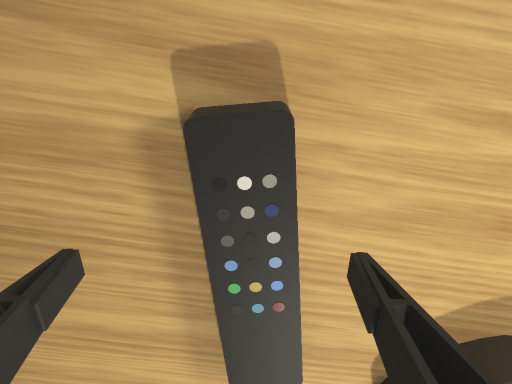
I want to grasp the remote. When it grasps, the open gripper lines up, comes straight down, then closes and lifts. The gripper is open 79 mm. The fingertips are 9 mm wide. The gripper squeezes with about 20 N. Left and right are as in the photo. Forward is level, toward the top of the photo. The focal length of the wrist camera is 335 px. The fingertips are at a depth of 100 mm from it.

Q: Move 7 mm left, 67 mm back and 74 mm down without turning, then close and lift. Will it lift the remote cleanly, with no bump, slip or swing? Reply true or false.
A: false

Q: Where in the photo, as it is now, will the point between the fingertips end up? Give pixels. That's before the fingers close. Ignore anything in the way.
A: [222, 276]

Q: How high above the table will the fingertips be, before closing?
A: 11 mm
